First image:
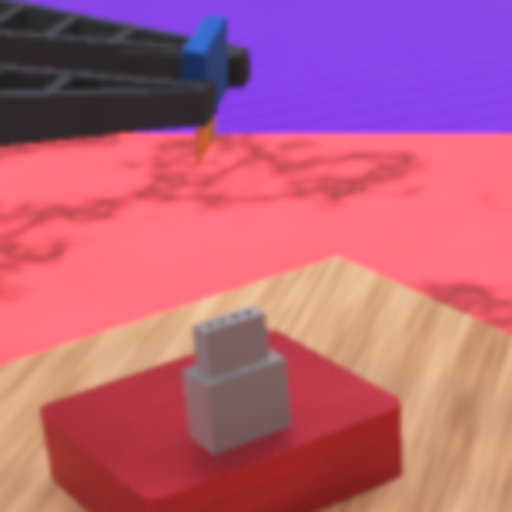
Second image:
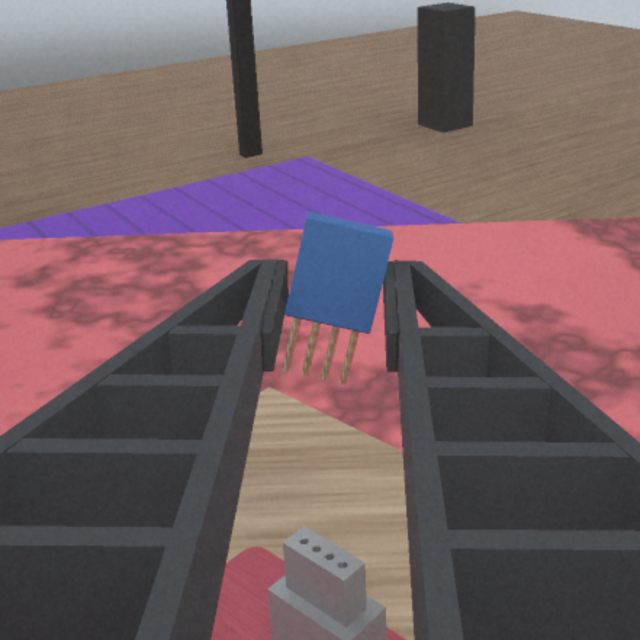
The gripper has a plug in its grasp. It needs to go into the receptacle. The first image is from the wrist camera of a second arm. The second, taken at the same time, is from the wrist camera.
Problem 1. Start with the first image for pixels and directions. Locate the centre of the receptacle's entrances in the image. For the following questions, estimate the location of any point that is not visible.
[228, 318]
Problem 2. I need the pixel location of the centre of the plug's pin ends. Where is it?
[206, 149]
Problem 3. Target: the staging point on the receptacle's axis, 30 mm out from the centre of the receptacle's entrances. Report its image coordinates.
[210, 148]
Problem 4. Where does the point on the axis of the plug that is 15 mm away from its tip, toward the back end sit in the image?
[205, 67]
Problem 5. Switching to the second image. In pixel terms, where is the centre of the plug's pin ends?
[314, 376]
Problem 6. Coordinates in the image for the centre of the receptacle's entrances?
[323, 552]
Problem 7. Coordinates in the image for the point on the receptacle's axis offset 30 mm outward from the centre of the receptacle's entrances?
[312, 373]
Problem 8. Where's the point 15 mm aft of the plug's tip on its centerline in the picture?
[340, 267]
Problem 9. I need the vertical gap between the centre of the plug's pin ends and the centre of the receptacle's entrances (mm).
30.0
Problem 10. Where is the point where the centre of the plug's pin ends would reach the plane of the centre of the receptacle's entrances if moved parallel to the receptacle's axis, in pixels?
[324, 555]
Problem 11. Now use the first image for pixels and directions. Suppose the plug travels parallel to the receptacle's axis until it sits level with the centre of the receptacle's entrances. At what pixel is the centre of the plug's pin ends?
[224, 319]
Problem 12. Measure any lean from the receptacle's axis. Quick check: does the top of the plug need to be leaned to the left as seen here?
Yes.
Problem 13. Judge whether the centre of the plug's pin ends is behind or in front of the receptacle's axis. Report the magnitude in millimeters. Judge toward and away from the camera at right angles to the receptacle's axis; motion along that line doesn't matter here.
0.0 mm
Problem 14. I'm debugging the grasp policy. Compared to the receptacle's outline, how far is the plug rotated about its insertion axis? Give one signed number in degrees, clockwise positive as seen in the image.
-41°
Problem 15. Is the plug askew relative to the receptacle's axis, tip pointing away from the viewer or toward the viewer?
Away
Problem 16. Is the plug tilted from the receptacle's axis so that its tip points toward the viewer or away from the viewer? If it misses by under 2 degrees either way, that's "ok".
Away
